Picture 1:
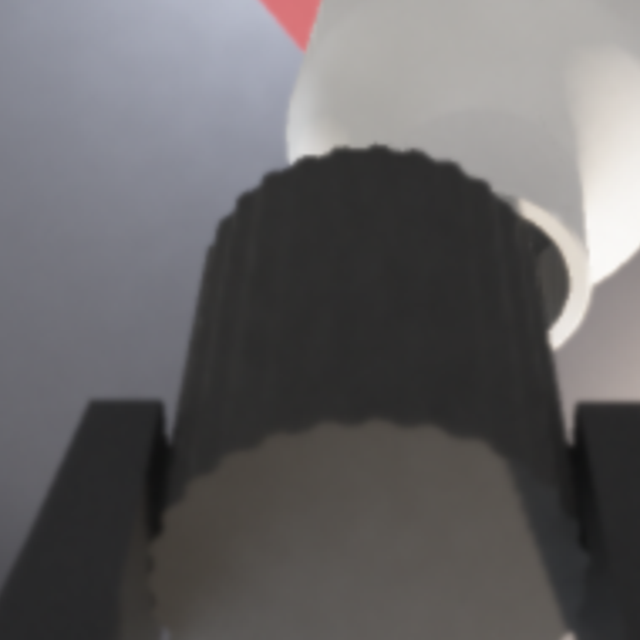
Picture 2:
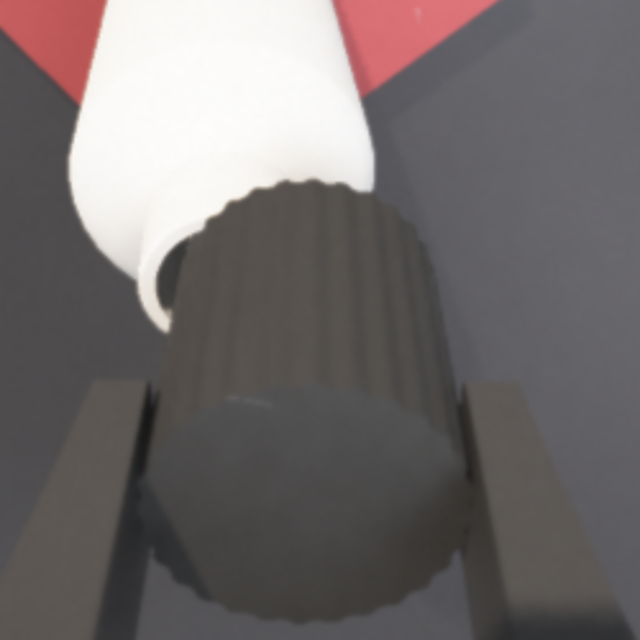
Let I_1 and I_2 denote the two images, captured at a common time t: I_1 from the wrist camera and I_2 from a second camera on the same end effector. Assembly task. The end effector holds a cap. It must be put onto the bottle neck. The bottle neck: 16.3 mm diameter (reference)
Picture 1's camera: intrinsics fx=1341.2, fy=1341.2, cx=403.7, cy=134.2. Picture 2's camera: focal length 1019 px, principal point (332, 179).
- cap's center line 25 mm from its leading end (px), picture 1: (369, 561)
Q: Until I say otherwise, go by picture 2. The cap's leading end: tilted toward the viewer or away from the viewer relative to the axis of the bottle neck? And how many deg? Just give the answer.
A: away, 1.2 degrees
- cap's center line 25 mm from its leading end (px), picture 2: (305, 493)
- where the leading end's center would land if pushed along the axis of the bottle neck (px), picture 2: (306, 281)
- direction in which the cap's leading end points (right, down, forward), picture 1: [-0.02, -0.50, 0.86]
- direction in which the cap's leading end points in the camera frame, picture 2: [-0.02, -0.49, 0.87]
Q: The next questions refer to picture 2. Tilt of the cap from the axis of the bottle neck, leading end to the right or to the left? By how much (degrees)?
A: right, 4.9 degrees
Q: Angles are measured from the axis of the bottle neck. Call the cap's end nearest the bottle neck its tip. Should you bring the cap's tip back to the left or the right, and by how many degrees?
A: The left, 4.9°
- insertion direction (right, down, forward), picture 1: [0.07, -0.48, 0.87]
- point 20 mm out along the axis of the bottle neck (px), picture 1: (468, 483)
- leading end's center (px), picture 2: (307, 289)
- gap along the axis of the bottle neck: 1.1 mm
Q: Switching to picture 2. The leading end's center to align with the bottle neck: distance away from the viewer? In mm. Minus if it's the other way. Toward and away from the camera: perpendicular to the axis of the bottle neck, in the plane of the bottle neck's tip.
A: -0.3
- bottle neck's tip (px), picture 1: (476, 284)
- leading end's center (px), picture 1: (371, 288)
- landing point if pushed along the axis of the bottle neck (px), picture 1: (372, 278)
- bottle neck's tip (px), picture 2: (227, 285)
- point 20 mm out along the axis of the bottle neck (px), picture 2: (230, 441)
